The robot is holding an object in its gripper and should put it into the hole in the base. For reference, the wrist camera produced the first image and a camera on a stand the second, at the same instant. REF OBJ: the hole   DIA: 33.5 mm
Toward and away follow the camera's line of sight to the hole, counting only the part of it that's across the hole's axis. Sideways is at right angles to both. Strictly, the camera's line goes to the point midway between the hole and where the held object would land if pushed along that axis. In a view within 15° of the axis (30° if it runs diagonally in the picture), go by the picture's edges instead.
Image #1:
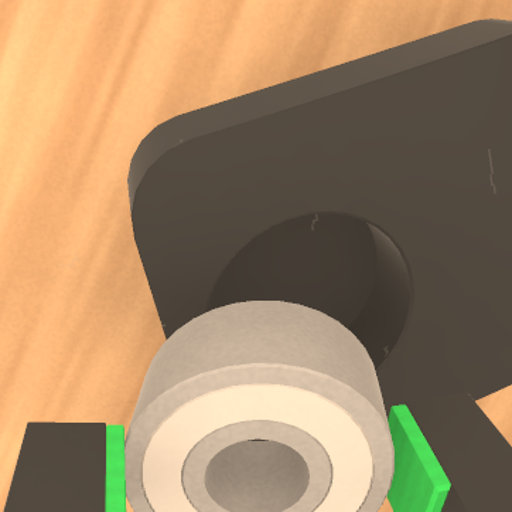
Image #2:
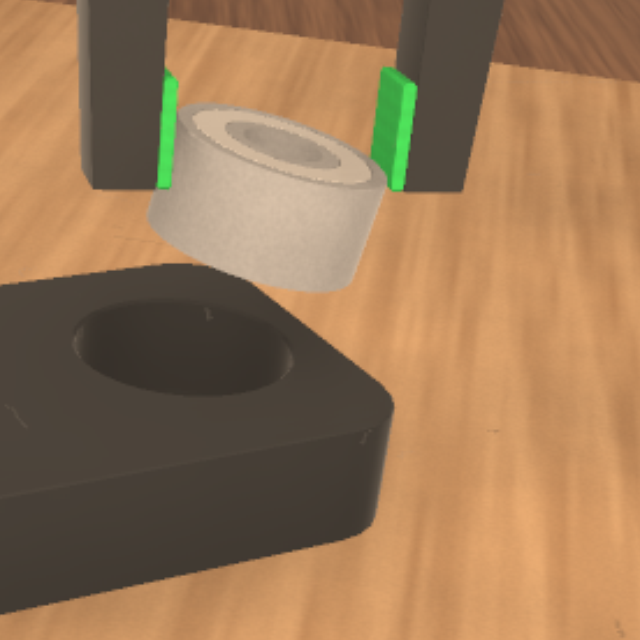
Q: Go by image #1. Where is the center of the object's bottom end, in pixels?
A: (260, 405)
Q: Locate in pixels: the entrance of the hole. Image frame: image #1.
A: (313, 316)
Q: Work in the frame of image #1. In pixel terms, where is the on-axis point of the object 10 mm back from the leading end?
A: (258, 449)
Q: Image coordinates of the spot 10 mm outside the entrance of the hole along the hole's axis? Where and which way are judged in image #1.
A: (331, 347)
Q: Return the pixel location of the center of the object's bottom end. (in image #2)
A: (250, 244)
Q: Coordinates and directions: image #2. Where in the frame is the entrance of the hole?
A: (183, 344)
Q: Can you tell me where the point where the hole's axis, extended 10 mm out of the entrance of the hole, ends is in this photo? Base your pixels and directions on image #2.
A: (189, 284)
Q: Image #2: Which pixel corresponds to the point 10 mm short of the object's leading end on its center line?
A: (270, 183)
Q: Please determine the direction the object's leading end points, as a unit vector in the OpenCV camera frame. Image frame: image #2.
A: [-0.28, 0.83, 0.49]
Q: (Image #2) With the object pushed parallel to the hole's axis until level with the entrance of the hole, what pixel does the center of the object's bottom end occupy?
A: (240, 325)
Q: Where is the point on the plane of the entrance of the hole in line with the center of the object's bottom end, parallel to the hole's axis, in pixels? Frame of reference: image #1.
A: (243, 357)
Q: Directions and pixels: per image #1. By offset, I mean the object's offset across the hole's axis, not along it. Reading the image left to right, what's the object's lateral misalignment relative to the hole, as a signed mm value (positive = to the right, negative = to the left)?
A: -12.5 mm
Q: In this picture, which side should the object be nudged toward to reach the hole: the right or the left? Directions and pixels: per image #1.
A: It should be nudged toward the right.
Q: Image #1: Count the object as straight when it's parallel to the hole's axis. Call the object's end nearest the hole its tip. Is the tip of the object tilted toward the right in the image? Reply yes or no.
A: yes
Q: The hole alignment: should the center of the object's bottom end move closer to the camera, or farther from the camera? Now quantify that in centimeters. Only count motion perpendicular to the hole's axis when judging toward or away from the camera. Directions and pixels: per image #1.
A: 0.12 cm closer
